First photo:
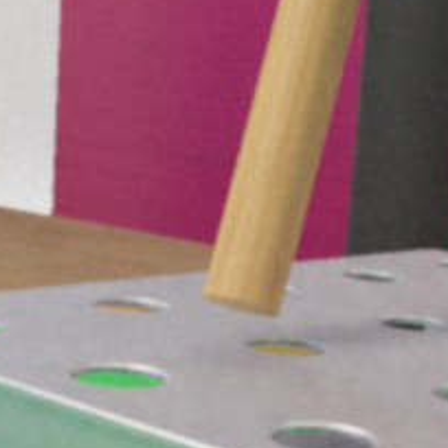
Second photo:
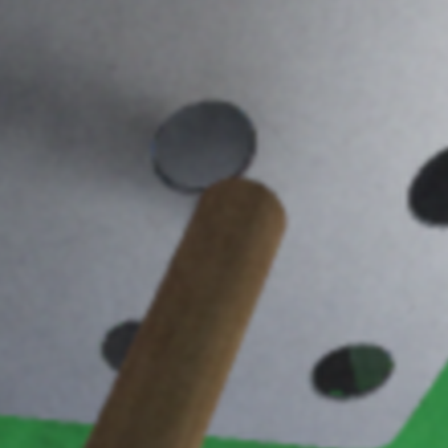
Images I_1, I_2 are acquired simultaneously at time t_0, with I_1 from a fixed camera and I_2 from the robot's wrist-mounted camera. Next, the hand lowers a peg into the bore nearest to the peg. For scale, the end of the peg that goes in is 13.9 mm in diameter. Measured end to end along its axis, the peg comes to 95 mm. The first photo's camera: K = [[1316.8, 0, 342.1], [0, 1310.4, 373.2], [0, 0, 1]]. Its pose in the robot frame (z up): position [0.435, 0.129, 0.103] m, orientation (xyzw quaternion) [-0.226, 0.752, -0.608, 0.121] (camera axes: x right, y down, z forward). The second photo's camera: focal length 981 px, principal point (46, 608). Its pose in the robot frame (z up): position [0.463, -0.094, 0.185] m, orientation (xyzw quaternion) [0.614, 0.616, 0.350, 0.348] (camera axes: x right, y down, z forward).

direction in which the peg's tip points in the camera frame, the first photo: [-0.24, 0.96, -0.11]
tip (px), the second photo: (240, 218)
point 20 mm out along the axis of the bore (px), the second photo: (215, 240)
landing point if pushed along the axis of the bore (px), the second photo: (236, 189)
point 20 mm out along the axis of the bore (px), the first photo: (295, 235)
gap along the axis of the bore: 7 mm
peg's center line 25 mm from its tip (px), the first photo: (275, 172)
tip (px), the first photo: (240, 306)
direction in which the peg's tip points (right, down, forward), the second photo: [0.36, -0.81, 0.46]
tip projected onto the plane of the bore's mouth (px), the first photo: (237, 343)
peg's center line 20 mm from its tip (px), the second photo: (202, 307)
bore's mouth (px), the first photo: (286, 345)
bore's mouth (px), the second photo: (203, 150)
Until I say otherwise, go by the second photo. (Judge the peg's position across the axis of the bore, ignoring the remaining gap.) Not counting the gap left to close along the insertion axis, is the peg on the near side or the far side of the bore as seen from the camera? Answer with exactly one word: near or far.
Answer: far
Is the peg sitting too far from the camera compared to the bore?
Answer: Yes
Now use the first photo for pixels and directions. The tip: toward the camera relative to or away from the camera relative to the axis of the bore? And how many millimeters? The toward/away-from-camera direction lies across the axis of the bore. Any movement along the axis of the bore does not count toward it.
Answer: 2 mm toward
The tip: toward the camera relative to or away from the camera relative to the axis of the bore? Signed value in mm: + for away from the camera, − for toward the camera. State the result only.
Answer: -2
